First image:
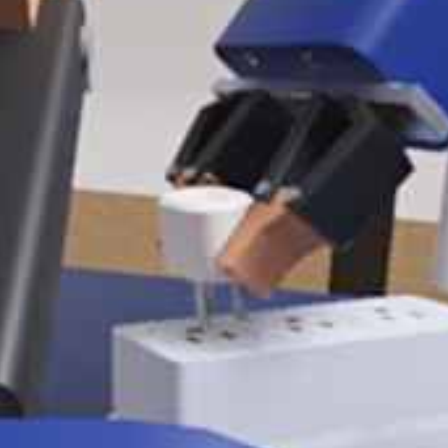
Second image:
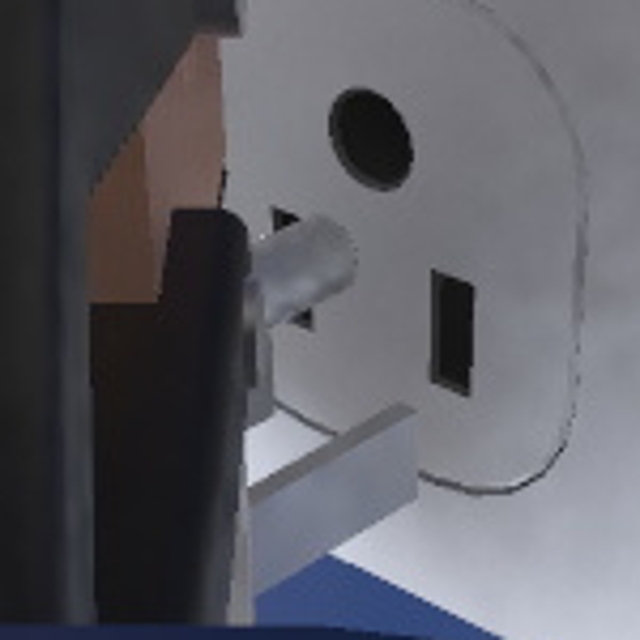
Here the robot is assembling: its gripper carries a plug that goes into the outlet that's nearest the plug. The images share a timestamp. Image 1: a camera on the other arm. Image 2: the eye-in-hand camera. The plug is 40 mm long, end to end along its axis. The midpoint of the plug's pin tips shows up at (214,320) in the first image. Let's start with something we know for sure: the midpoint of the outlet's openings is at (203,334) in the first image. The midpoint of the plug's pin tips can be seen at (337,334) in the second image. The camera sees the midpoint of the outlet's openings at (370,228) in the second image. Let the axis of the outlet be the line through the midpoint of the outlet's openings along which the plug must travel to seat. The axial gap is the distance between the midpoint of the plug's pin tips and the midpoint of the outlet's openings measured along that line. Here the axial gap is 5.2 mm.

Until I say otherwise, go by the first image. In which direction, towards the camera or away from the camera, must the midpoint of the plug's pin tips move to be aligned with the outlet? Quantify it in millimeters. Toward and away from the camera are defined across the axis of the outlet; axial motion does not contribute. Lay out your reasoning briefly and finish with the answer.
The first image: leading end at (214,320), outlet at (203,334)
The second image: leading end at (337,334), outlet at (370,228)
Let g be the gap along the axis, d the offset away from the first image's camera, and s the offset to the right in the first image
s ≈ 3.6 mm
In the first image it looks 4.3 mm out along the axis: 0.97 g + 0.23 d = 4.3
In the second image it looks 4.9 mm out along the axis: 0.73 g - 0.64 d - 0.25 s = 4.9
Solving: g = 5.2 mm, d = -3.2 mm
=> away, 3.2 mm

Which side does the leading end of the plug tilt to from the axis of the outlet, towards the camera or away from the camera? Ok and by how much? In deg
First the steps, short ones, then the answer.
If it were straight, the plug would be seen about 78° from end-on
It's seen about 73° from end-on
Its back end leans 78 - 73 = 5° towards the camera, so its leading end points away from the camera
=> away, 5°

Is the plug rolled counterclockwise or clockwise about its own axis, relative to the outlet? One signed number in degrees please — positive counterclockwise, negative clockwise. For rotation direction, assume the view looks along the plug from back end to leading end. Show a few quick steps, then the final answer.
Across its leading end, its midline runs from (195,325) to (234,316)
Matched to the outlet, that would run from (195,325) to (234,316)
So it's rolled about 0°
=> 0

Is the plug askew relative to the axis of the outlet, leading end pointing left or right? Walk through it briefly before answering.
Leading end at (214,320)
30 mm back along its center line: (207,227)
If it were straight, that would be at (216,226)
The difference has a component of 8.6 px left
At about 3.24 px/mm, that's 8.6 / 3.24 = 2.7 mm
Its back end leans asin(2.7 / 30) = 5° that way, so its leading end points right
=> right

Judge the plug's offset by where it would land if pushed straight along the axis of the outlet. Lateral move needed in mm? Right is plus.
-3.6 mm

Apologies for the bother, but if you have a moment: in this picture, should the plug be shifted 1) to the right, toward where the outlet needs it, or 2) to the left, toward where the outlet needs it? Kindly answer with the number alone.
2
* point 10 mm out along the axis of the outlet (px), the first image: (203,303)
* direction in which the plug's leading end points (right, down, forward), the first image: [0.08, 0.96, 0.28]
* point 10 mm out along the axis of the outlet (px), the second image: (260,291)
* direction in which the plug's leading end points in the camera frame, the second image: [0.70, -0.41, 0.59]
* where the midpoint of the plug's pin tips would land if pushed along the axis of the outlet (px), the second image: (391,301)
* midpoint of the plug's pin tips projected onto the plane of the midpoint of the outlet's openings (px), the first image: (214,336)

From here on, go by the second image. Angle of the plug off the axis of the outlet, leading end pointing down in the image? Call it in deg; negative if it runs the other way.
3

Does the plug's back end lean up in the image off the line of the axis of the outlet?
yes

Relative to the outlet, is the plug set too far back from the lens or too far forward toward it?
Too far back from the lens, 1.7 mm.
